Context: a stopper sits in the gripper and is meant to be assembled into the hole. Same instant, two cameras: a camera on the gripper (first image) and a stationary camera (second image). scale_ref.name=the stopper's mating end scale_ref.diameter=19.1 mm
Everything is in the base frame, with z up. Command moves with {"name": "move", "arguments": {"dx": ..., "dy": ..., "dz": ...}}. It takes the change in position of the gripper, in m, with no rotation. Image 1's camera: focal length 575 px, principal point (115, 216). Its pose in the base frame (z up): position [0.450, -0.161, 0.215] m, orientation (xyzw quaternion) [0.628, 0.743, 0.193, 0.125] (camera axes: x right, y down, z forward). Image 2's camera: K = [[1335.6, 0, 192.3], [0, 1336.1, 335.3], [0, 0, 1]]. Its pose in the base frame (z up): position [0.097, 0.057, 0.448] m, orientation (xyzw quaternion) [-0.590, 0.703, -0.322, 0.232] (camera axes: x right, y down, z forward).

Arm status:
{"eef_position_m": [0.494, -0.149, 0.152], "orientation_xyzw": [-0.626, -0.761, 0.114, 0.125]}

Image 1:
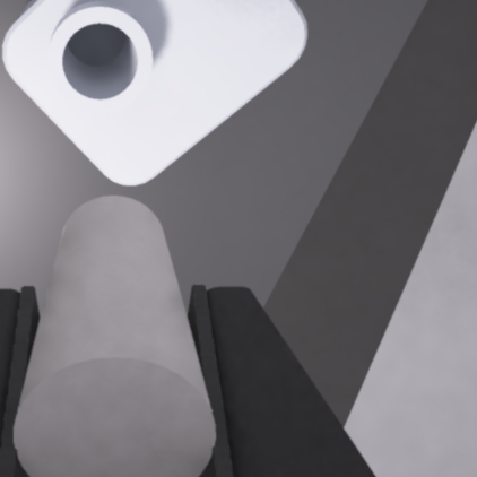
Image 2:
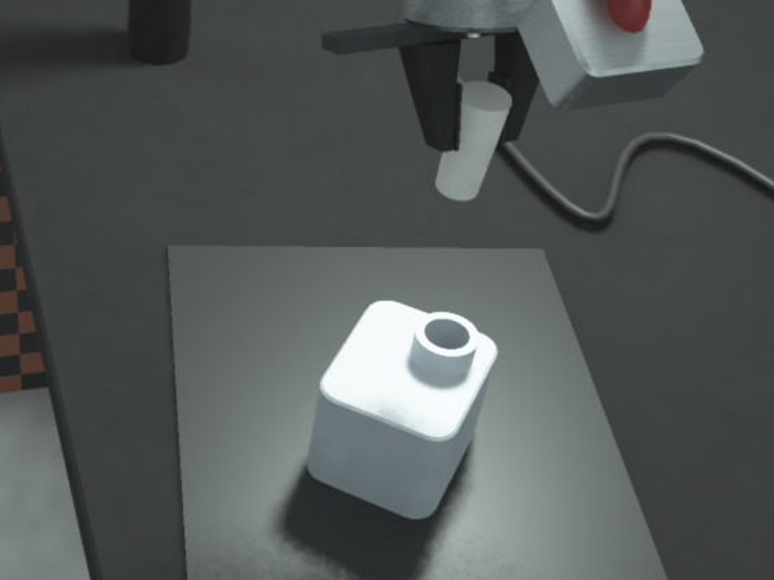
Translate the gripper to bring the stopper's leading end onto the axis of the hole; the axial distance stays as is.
{"name": "move", "arguments": {"dx": -0.017, "dy": -0.003, "dz": 0.000}}
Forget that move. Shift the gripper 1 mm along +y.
{"name": "move", "arguments": {"dx": 0.000, "dy": 0.001, "dz": 0.000}}
